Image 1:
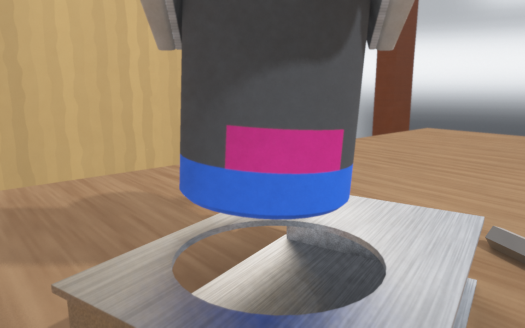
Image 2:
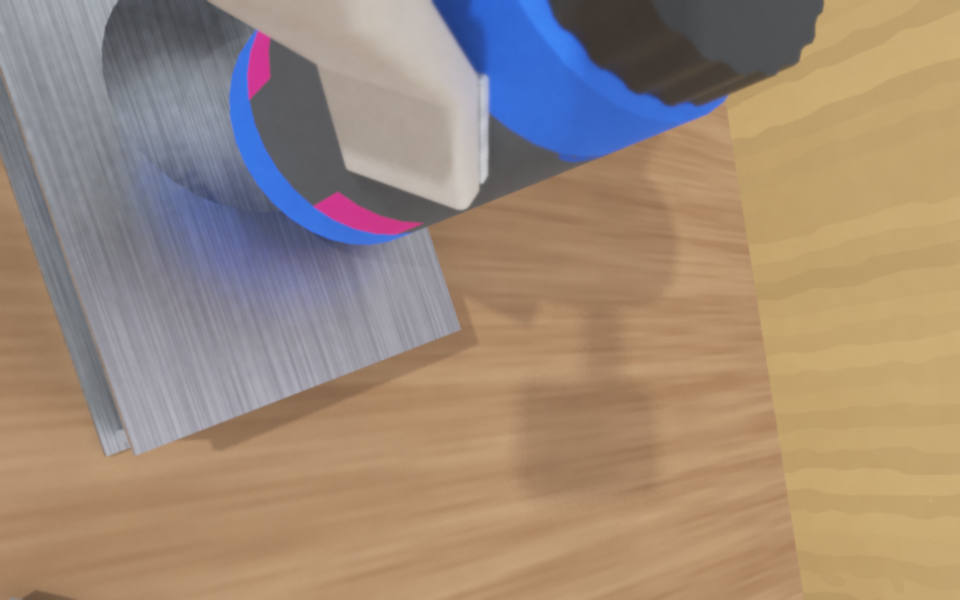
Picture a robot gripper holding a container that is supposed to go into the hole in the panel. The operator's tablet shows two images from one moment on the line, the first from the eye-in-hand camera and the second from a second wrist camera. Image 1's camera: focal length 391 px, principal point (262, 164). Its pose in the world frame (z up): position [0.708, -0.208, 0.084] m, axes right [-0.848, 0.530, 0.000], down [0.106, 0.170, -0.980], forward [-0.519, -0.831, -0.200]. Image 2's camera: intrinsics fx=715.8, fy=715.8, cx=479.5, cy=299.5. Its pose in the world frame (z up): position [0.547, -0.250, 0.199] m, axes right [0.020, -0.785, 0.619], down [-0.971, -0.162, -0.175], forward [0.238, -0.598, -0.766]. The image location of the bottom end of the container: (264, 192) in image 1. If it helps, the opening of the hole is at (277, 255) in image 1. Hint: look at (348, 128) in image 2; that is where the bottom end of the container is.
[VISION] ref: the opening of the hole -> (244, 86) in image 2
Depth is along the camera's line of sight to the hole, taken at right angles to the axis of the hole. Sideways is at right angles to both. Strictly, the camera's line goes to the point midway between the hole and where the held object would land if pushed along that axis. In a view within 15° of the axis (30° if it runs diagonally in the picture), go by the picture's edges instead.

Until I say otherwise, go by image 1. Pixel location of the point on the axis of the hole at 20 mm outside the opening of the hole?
(278, 194)
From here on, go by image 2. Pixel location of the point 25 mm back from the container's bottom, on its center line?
(396, 92)
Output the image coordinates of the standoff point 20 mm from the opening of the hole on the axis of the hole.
(275, 52)
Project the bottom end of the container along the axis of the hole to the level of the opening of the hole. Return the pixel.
(324, 146)
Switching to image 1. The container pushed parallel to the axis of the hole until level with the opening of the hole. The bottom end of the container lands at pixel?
(264, 227)
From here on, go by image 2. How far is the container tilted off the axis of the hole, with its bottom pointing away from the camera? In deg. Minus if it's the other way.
3
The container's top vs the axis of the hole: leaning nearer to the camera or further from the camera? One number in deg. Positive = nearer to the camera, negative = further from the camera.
3
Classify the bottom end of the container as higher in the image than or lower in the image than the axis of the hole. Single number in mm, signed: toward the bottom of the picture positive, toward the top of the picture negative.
24.1
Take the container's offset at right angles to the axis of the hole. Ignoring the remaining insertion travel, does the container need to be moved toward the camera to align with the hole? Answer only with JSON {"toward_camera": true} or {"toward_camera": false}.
{"toward_camera": true}
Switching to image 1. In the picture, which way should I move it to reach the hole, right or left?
right
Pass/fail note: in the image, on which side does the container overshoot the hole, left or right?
Left
